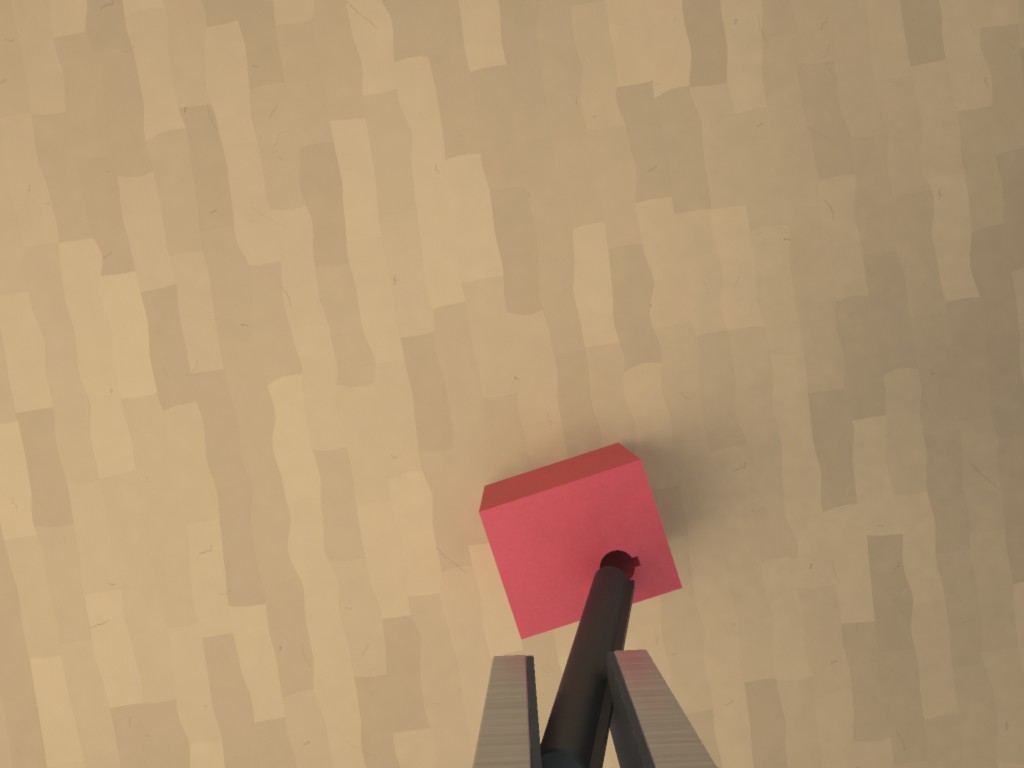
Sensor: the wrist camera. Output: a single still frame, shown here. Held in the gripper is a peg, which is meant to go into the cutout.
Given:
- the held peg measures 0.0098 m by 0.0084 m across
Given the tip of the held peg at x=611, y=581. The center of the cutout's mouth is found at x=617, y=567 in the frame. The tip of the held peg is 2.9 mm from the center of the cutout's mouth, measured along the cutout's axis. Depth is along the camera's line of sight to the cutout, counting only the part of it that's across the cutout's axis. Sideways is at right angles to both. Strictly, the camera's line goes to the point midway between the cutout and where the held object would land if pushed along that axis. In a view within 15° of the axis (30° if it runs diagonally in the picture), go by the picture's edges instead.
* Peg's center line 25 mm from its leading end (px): x=594, y=646
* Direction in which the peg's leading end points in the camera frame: [0.30, -0.19, 0.94]
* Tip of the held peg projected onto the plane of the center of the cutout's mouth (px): x=609, y=576
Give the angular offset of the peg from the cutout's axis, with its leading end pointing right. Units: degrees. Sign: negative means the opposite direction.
20
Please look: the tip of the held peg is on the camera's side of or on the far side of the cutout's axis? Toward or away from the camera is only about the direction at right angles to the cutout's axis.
Far side
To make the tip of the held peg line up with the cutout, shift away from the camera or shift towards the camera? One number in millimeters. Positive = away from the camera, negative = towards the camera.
-1.2
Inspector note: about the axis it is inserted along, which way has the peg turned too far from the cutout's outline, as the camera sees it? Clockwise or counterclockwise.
clockwise
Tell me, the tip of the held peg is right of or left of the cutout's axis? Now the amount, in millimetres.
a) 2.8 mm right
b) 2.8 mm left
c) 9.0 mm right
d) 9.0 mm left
b
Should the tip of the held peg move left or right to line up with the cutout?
Right
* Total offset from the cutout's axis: 3.0 mm
